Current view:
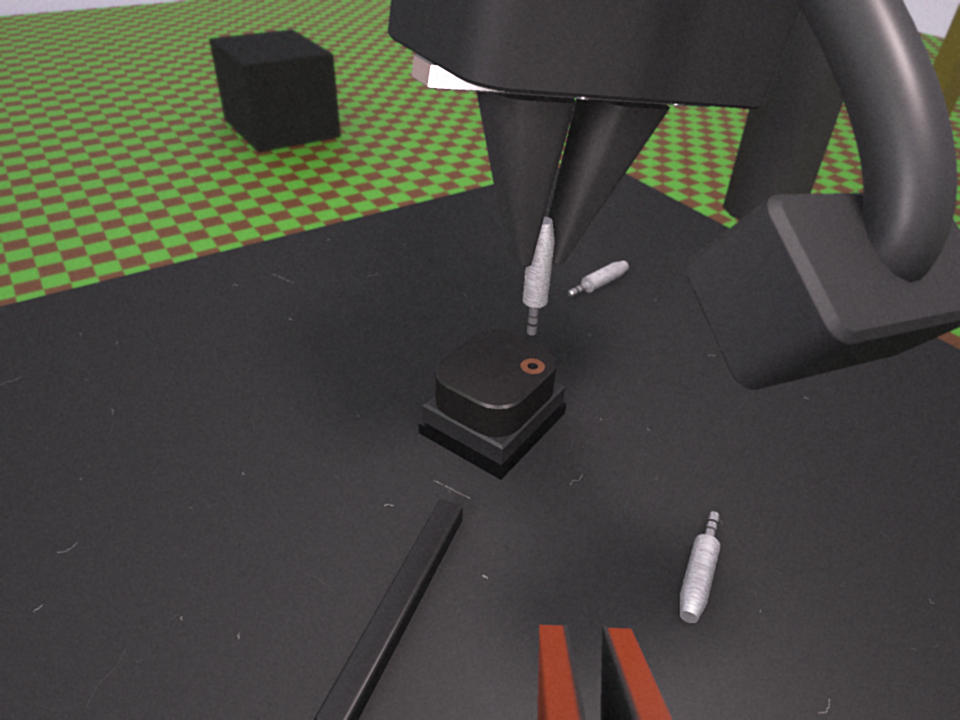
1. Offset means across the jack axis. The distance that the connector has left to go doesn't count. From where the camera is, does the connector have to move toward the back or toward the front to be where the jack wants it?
back
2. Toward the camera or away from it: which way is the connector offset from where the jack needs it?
Toward
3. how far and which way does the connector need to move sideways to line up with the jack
2 mm right
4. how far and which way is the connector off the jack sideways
2 mm left
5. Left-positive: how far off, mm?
2 mm
